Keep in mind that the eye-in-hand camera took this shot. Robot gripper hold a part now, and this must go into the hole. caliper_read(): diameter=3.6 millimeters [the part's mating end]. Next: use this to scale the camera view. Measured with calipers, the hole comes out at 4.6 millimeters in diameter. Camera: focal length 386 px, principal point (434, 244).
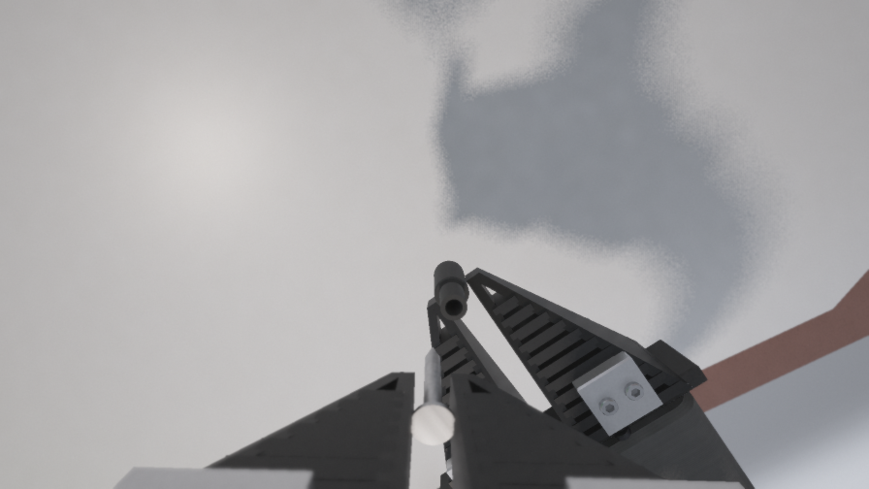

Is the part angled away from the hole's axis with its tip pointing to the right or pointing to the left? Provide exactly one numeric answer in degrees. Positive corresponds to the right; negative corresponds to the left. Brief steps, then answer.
Tip at (432, 348)
20 mm back along its center line: (432, 396)
If it were straight, that would be at (432, 396)
The difference has a component of 0.0 px to the left
At about 5.1 px/mm, that's 0.0 / 5.1 = 0.0 mm
Its back end leans asin(0.0 / 20) = 0° that way
So: 0
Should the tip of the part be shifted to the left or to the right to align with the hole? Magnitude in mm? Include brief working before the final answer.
Tip at (432, 348), hole at (453, 307)
Gap along the axis ≈ 6.8 mm
Pushed straight in, it lands at (432, 336)
Its miss has a component of 23.6 px to the left
Scale that way ≈ 3.82 px/mm
Offset = 23.6 / 3.82 = 6.2 mm
So: Right, 6.2 mm
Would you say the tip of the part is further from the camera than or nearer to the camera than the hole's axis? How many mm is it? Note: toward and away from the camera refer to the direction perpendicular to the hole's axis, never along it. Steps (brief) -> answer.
Tip at (432, 348), hole at (453, 307)
Gap along the axis ≈ 6.8 mm
Pushed straight in, it lands at (432, 336)
Its miss has a component of 27.0 px further from the camera
Scale that way ≈ 3.58 px/mm
Offset = 27.0 / 3.58 = 7.5 mm
So: Further, 7.5 mm
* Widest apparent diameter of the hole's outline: 18 px
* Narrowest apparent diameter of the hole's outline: 17 px
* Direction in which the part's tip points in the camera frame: [-0.01, -0.21, 0.98]
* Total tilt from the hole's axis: 0°
